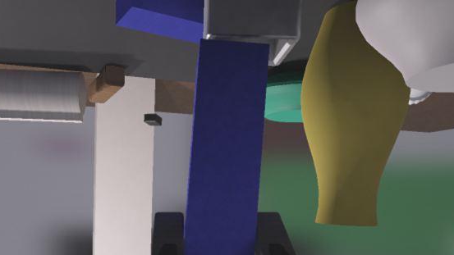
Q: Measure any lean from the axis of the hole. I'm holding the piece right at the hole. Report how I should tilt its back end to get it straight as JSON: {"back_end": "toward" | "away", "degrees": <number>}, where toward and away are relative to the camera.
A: {"back_end": "away", "degrees": 5.6}
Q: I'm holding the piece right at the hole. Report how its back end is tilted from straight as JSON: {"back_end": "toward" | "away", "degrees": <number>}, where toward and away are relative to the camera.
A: {"back_end": "toward", "degrees": 5.6}
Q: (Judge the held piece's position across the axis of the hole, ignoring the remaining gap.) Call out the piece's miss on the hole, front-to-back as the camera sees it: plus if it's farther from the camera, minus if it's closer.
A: -9 mm
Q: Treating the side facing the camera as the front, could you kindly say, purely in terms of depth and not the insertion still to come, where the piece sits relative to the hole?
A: In front of it
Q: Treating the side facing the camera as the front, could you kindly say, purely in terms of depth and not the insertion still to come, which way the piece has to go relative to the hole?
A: Toward the back
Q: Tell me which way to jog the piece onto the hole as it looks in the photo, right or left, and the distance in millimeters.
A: Right, 5 millimeters
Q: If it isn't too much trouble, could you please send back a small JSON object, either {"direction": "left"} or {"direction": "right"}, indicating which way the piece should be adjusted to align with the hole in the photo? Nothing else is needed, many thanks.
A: {"direction": "right"}
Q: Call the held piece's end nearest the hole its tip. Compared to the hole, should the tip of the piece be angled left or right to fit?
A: Left.
